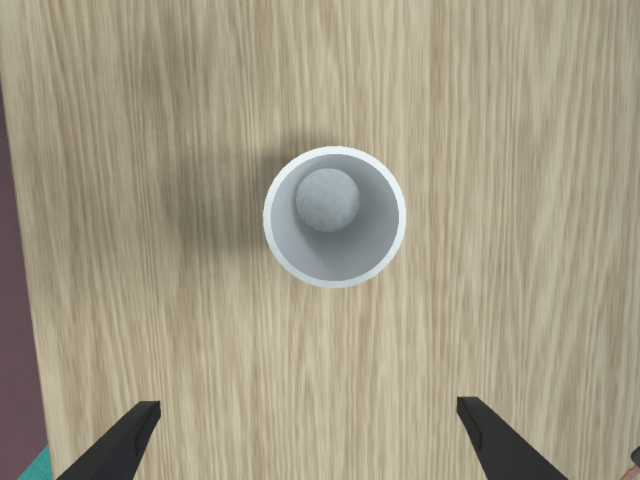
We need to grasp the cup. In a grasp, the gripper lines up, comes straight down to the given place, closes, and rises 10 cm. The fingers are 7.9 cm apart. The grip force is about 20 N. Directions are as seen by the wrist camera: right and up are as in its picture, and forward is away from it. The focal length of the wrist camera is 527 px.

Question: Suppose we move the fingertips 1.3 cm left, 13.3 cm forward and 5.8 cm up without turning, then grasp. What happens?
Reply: It's held firmly, and lifts cleanly.

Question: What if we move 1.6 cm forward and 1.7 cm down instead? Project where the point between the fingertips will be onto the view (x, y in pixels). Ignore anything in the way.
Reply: (310, 448)

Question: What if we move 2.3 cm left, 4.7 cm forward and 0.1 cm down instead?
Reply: (247, 366)
